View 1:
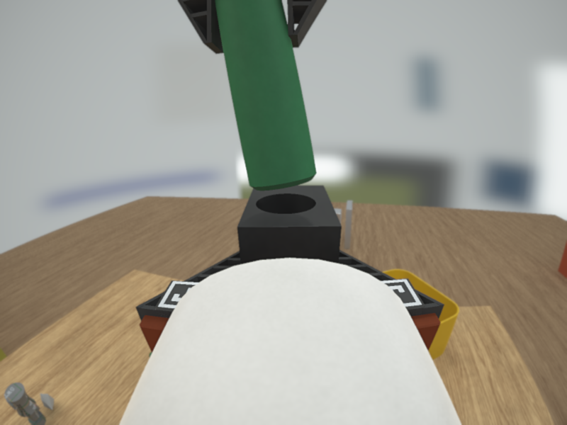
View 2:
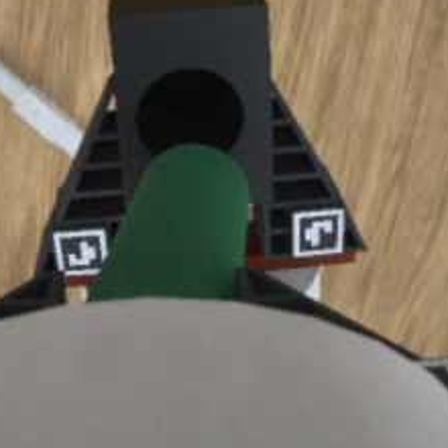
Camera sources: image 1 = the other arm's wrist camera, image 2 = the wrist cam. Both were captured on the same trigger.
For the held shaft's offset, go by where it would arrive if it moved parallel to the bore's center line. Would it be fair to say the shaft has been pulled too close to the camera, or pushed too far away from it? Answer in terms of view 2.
pushed
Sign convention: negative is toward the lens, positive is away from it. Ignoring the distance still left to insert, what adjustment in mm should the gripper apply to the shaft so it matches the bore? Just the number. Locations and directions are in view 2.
-13.8
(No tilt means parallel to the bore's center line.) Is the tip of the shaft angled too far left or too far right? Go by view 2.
Too far right
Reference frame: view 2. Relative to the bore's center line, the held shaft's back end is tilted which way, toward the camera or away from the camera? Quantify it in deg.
toward, 7.7°
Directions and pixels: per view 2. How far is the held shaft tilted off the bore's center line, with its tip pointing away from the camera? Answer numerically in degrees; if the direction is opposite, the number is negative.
7.7
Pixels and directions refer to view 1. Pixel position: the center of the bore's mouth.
(285, 202)
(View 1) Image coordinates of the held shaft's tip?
(283, 183)
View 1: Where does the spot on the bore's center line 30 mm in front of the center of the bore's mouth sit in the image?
(284, 136)
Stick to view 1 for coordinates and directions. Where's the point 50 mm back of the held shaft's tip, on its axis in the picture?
(260, 59)
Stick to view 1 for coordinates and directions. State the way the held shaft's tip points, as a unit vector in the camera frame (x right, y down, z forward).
[0.18, 0.95, 0.25]
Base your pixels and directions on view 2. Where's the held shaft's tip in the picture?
(195, 193)
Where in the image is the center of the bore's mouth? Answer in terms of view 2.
(190, 119)
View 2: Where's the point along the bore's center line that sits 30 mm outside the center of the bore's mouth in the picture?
(199, 173)
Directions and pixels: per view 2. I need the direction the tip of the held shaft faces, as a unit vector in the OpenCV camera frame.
[0.21, -0.34, 0.91]
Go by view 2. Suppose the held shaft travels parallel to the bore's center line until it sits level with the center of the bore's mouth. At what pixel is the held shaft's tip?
(191, 169)
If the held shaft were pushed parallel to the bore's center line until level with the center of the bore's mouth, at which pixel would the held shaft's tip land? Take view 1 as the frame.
(284, 214)
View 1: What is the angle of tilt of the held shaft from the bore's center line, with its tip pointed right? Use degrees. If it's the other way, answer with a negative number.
9.6
